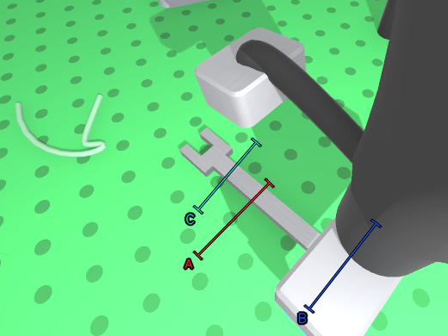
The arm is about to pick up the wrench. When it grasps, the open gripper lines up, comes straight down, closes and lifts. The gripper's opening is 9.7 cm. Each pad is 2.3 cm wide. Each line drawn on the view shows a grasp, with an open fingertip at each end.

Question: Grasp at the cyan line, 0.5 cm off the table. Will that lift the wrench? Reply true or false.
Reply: true
